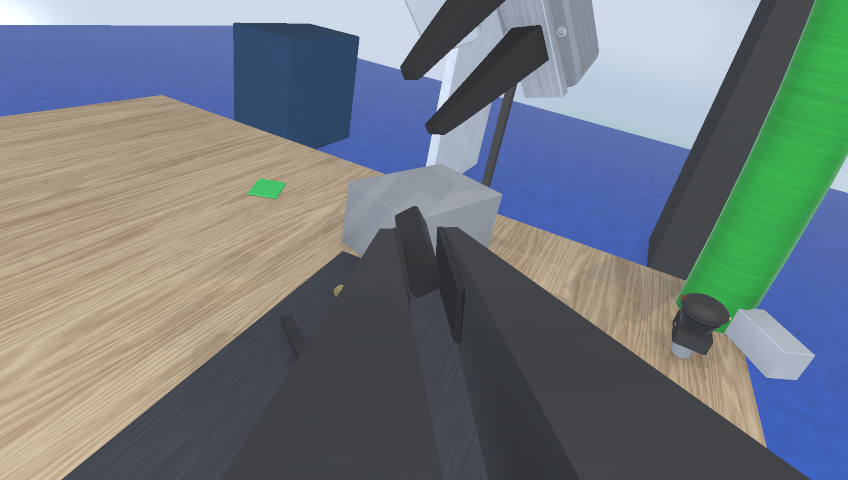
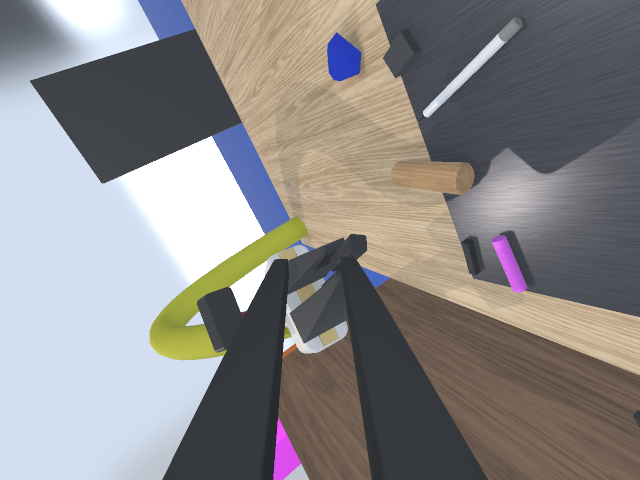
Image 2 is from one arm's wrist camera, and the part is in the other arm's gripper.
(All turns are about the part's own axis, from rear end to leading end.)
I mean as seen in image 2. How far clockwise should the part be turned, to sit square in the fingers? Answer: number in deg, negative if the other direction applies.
-28
